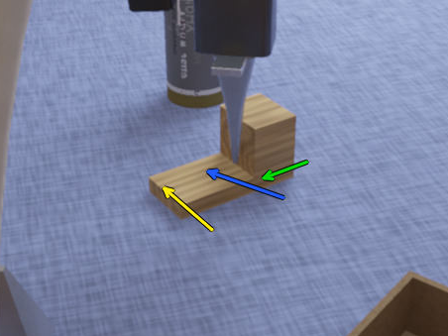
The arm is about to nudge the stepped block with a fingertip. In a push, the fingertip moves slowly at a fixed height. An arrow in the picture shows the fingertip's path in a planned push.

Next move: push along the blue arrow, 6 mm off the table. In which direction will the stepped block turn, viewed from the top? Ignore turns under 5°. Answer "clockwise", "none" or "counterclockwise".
clockwise
